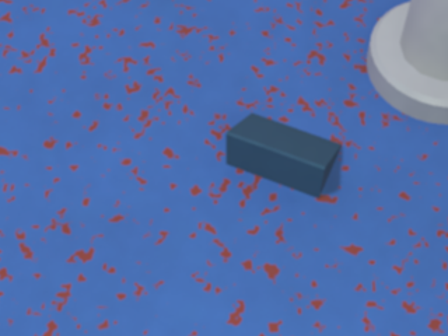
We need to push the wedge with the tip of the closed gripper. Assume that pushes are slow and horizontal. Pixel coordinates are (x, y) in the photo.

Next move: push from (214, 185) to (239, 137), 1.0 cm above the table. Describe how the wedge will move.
It slides, and turns clockwise by about 35° (seen from above).
